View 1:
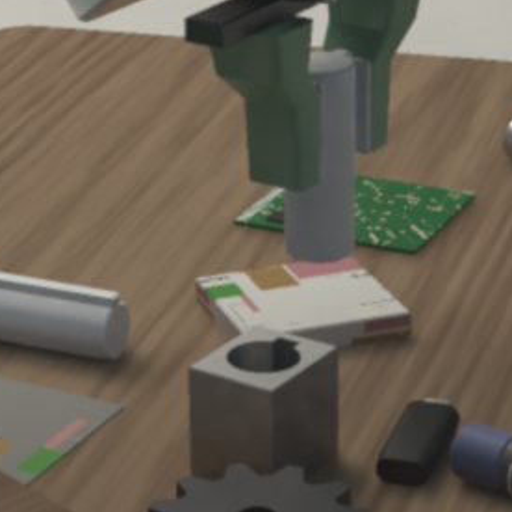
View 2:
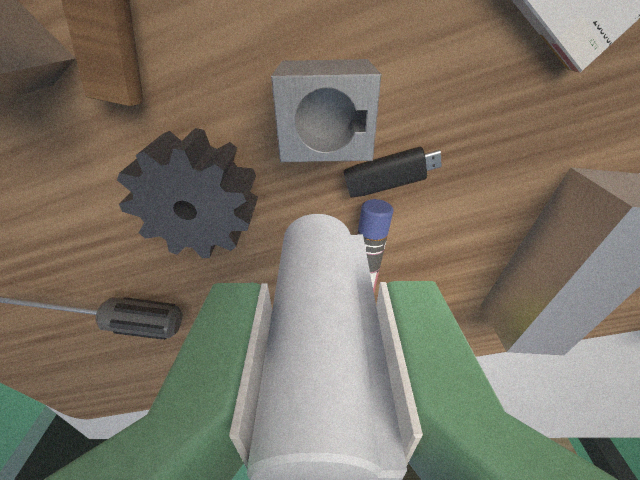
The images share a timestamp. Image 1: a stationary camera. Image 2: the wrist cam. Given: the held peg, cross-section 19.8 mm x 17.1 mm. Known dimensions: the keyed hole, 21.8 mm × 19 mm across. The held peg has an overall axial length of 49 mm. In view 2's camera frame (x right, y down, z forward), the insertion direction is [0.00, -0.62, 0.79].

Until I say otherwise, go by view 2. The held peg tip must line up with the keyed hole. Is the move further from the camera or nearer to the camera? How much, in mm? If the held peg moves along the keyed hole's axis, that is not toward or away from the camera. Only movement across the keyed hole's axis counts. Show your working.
View 2: tip at [317, 240], keyed hole at [326, 122]
View 1: tip at [319, 250], keyed hole at [263, 356]
Let g be the gap along the axis, d the offset away from view 2's camera, and s the offset to the right in view 2
s ≈ -2.9 mm
In view 2 it looks 27.8 mm out along the axis: 0.28 g + 0.96 d + 0.05 s = 27.8
In view 1 it looks 26.0 mm out along the axis: 0.9 g - 0.24 d + 0.36 s = 26.0
Solving: g = 35.1 mm, d = 18.9 mm
Answer: Nearer, 18.9 mm
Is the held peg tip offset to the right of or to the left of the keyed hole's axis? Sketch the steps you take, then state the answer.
Tip at [317, 240], keyed hole at [326, 122]
Gap along the axis ≈ 34.9 mm
Pushed straight in, it lands at [318, 178]
Its miss has a component of 8.7 px to the left
Scale that way ≈ 3.05 px/mm
Offset = 8.7 / 3.05 = 2.9 mm
Answer: Left
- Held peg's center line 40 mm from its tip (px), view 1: [319, 96]
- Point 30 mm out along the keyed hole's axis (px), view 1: [262, 249]
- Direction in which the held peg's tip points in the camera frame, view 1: [0.04, 0.93, 0.36]
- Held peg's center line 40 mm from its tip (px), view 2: [315, 407]
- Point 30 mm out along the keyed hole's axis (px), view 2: [328, 162]
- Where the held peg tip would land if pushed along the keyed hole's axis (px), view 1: [319, 378]
